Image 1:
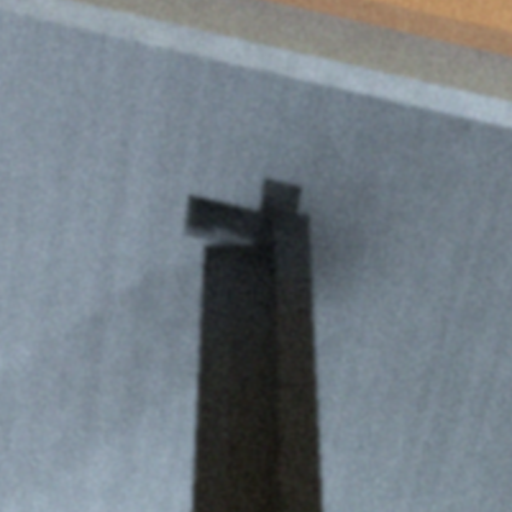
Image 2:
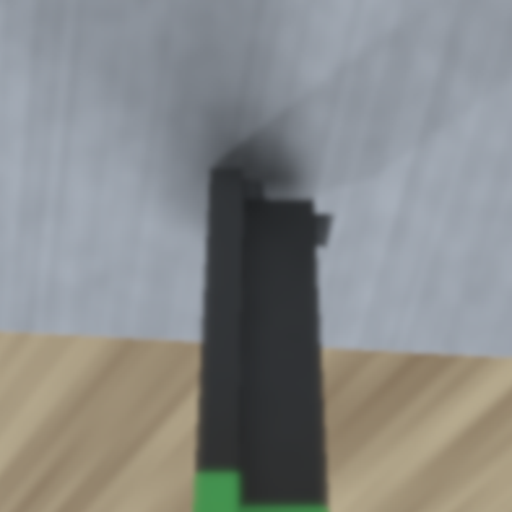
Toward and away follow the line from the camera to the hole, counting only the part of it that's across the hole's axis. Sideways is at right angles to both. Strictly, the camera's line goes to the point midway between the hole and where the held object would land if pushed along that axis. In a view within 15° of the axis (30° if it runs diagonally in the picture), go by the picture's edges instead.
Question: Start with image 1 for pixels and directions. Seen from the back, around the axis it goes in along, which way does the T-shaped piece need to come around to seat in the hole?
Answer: Clockwise

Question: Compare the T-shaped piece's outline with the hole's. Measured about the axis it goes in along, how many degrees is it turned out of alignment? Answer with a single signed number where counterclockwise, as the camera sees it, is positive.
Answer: +10 degrees

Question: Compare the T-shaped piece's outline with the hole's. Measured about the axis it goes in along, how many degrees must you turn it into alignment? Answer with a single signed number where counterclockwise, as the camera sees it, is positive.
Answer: -10 degrees

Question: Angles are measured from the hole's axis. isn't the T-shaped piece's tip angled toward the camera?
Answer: yes

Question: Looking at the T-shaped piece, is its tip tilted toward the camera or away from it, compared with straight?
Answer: toward

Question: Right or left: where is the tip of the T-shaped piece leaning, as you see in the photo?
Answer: left

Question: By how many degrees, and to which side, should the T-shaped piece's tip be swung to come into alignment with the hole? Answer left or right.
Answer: 10 degrees, right

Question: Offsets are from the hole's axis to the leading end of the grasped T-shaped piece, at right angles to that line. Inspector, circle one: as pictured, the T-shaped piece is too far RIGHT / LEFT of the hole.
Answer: Right

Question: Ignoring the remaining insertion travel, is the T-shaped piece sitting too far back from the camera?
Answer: Yes.
